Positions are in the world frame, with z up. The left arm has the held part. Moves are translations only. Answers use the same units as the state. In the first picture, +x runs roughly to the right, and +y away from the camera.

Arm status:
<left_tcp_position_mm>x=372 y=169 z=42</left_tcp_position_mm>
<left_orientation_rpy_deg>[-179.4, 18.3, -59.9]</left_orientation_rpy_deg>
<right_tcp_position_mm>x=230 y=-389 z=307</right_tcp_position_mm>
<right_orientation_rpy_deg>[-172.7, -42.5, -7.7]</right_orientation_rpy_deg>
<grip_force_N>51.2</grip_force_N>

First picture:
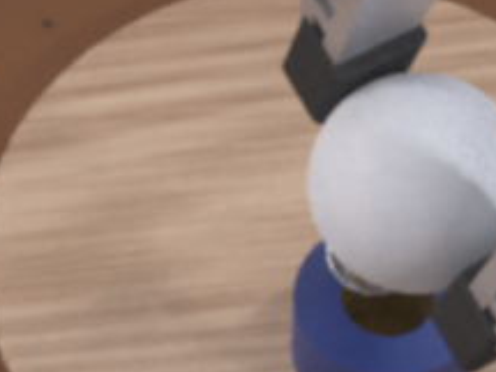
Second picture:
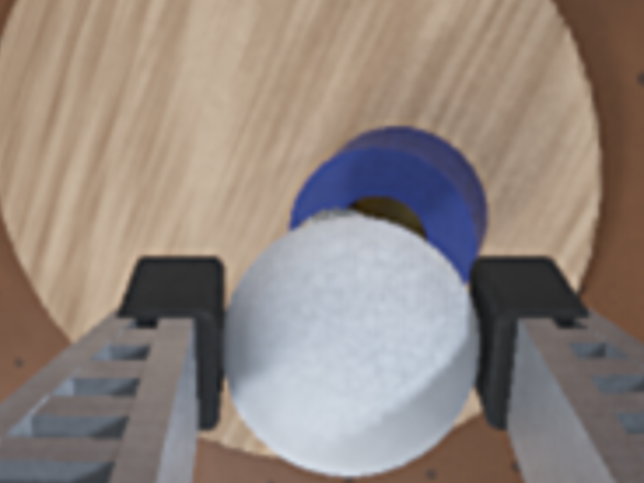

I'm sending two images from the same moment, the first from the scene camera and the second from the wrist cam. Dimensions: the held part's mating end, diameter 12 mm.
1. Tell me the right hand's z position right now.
307 mm
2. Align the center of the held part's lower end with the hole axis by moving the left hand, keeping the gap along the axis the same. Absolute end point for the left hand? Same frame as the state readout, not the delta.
x=374 y=165 z=42
